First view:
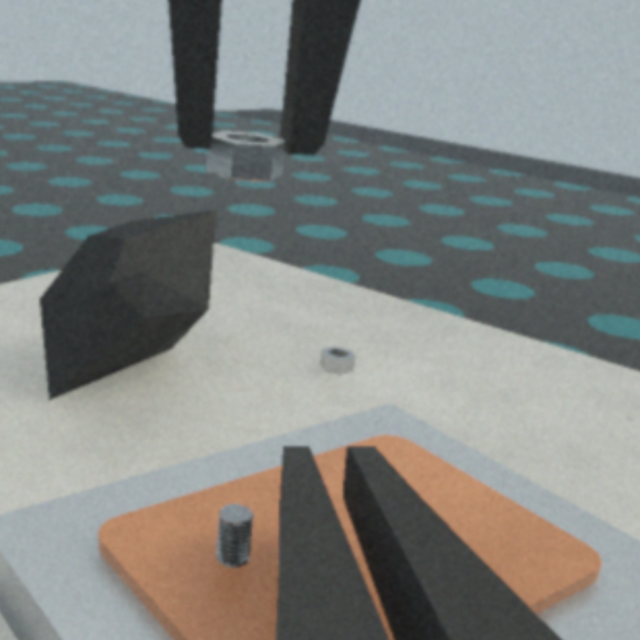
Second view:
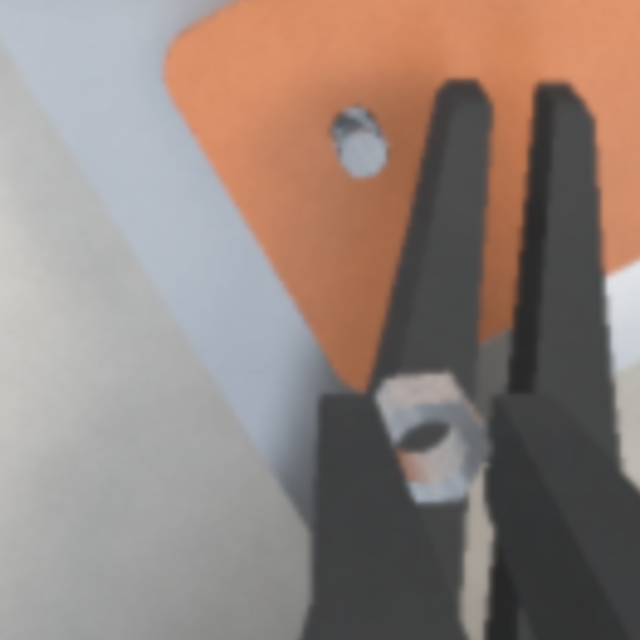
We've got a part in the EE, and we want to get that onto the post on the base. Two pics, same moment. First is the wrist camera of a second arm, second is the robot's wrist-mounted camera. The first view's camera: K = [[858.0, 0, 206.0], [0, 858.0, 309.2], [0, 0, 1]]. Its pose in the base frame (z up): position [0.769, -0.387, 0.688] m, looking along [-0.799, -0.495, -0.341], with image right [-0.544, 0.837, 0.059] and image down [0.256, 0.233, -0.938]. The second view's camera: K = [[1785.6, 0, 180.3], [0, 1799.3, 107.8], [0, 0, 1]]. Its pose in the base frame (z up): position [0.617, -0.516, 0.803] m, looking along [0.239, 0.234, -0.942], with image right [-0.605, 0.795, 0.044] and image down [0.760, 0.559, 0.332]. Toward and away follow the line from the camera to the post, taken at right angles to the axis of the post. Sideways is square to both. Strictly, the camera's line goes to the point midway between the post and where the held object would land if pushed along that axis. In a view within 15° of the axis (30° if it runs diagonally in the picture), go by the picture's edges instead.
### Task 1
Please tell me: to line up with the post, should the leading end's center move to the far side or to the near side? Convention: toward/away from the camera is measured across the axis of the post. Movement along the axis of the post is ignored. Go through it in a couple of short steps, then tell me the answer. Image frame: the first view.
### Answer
The first view: leading end at (244, 174), post at (236, 512)
The second view: leading end at (418, 422), post at (364, 155)
Let g be the gap along the axis, d the offset away from the first view's camera, and s the offset to the right in the first view
s ≈ -2.9 mm
In the first view it looks 46.9 mm out along the axis: 0.84 g + 0.55 d + 0.01 s = 46.9
In the second view it looks 23.5 mm out along the axis: 0.38 g - 0.8 d + 0.46 s = 23.5
Solving: g = 58.1 mm, d = -3.4 mm
=> Far side
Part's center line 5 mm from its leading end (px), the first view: (247, 138)
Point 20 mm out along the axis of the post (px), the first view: (245, 406)
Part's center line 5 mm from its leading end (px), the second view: (429, 452)
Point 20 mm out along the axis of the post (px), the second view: (390, 221)
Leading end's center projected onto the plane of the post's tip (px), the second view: (335, 177)
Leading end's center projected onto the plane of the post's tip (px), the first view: (218, 522)
